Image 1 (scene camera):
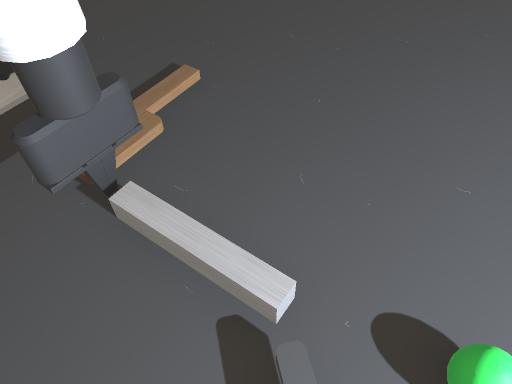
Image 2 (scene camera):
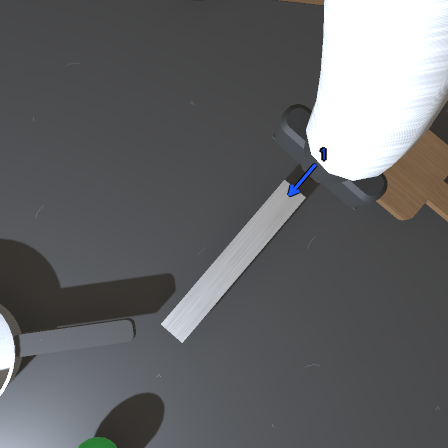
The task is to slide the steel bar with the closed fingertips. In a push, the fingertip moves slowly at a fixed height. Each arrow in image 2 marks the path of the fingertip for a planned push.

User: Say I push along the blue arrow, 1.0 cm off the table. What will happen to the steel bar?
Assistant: It slides along with almost no turn.

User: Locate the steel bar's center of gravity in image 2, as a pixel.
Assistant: (233, 260)
